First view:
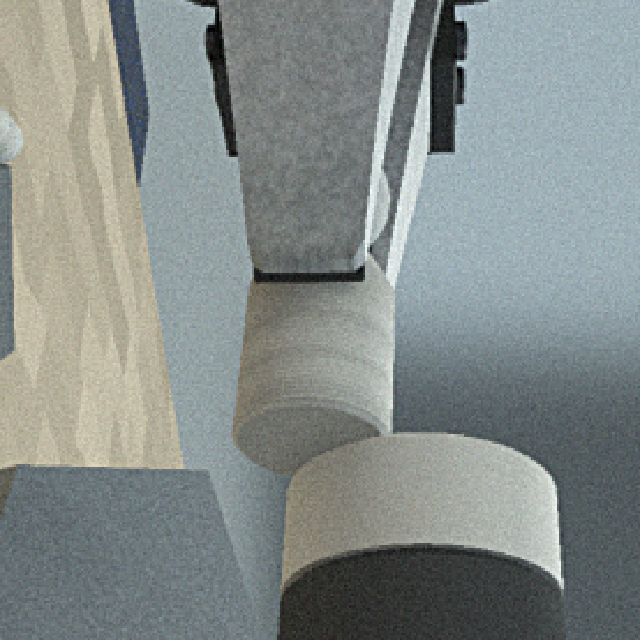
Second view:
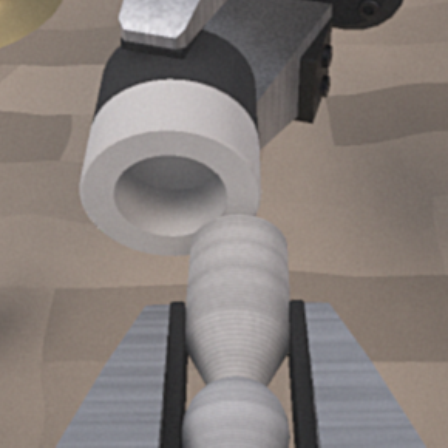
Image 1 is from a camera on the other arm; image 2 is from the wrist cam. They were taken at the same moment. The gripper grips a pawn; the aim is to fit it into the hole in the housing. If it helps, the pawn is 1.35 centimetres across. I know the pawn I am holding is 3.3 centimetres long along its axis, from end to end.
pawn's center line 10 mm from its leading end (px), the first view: (318, 346)

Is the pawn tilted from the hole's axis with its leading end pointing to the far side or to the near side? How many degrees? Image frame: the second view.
0°
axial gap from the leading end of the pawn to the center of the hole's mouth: 0.3 mm
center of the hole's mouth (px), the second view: (170, 197)
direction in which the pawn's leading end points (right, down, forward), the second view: [0.02, -0.59, 0.81]
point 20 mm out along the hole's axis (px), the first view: (421, 312)
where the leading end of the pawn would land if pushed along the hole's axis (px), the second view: (239, 243)
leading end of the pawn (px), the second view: (239, 245)
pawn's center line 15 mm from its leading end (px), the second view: (237, 338)

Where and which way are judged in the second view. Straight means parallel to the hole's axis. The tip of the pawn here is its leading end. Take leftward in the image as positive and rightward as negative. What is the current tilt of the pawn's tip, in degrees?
-2°

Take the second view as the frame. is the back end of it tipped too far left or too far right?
left

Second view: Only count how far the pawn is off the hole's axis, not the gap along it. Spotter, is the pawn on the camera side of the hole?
No
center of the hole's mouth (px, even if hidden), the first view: (421, 494)

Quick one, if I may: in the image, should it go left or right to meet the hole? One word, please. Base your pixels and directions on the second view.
left

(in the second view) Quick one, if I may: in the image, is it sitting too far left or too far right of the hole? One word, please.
right
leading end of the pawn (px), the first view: (311, 444)
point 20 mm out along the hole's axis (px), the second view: (160, 325)
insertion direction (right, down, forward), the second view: [0.00, -0.59, 0.81]
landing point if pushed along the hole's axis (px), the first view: (311, 447)
